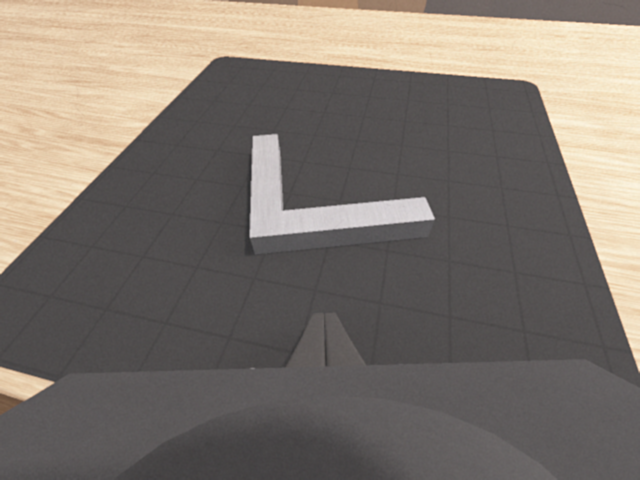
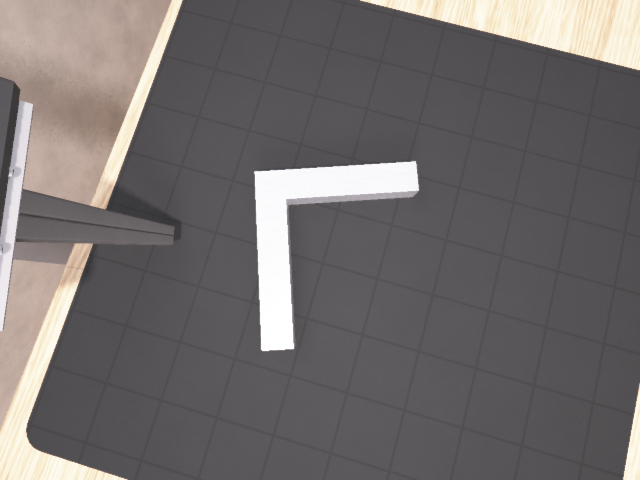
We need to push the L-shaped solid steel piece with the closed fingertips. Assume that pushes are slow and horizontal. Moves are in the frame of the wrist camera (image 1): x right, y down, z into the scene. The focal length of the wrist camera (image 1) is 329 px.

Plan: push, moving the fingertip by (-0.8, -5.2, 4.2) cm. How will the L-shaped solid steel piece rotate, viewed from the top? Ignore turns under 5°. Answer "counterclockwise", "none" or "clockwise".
none
